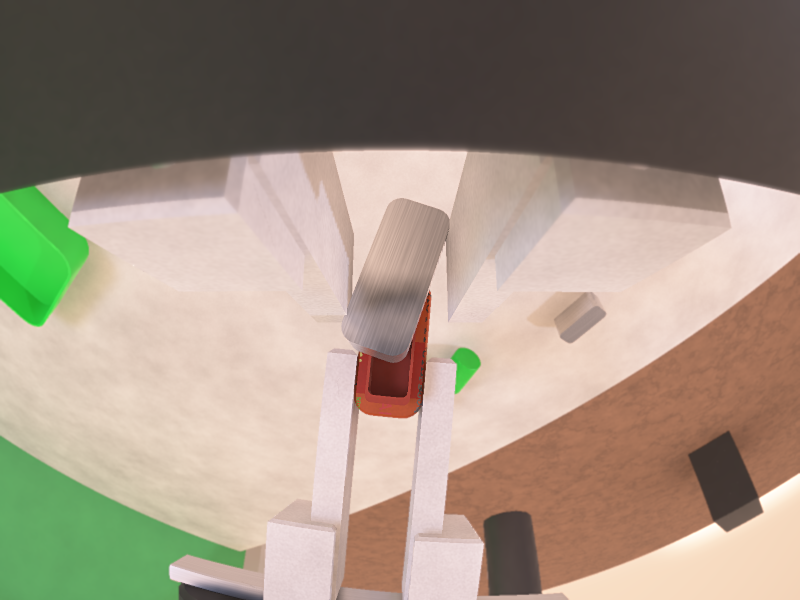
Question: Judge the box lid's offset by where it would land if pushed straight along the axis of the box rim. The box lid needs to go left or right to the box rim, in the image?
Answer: Left
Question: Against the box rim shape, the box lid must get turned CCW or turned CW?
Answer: CCW
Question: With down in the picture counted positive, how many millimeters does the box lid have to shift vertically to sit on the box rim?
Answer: 13.2 mm
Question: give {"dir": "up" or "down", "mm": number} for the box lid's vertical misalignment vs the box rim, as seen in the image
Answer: {"dir": "up", "mm": 13.2}
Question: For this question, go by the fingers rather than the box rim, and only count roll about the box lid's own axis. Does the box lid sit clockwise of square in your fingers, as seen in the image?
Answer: Yes
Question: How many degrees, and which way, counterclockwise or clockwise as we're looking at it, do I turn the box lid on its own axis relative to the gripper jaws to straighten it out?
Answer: 19 degrees counterclockwise
